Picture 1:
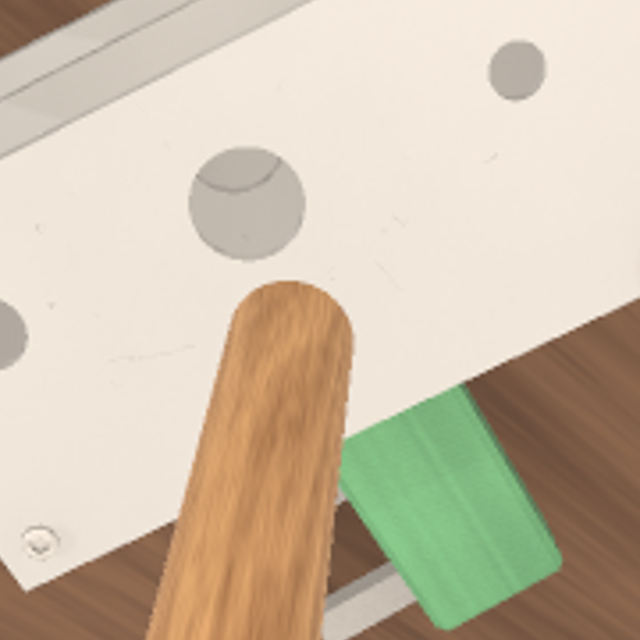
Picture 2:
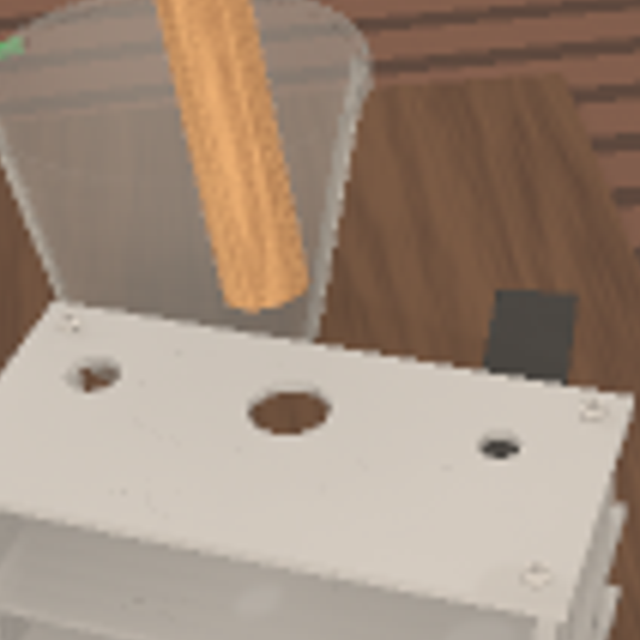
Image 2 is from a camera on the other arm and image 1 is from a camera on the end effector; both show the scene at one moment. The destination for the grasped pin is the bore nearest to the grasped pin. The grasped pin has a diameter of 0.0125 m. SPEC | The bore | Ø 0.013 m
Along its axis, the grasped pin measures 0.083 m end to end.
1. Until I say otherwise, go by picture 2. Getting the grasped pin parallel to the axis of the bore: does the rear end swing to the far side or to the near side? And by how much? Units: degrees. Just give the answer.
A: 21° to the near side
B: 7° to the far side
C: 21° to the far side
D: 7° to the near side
D

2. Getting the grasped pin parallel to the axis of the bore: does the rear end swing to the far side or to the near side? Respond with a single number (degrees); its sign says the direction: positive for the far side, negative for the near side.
-7

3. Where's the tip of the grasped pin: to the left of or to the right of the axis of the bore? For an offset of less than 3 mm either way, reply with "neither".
neither

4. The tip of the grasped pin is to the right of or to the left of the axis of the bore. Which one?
left

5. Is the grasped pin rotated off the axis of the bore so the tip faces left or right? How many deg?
right, 7°

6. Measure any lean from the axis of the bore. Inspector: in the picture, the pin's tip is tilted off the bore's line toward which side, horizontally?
Right

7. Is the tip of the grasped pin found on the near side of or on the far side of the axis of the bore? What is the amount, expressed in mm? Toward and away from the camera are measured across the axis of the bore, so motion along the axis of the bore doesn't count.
near side, 4.7 mm

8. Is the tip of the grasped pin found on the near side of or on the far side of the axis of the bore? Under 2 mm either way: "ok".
near side
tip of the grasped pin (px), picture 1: x=291, y=339
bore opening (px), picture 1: x=247, y=204
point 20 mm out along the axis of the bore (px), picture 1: x=263, y=272
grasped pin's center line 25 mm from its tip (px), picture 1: x=269, y=458
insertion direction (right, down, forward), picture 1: [-0.19, -0.58, 0.80]
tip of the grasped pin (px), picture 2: x=266, y=287
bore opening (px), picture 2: x=289, y=407
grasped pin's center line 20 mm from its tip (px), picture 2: x=238, y=162
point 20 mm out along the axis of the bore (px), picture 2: x=281, y=303
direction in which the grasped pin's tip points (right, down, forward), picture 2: [0.14, 0.83, 0.54]
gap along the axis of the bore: 26.5 mm
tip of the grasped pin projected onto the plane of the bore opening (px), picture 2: x=278, y=428
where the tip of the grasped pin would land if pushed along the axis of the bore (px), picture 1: x=267, y=244

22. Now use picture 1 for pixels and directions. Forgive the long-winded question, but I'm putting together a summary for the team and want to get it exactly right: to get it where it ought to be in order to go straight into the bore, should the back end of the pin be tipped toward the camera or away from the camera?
Away

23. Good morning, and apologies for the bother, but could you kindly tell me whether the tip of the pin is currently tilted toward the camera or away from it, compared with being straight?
Away
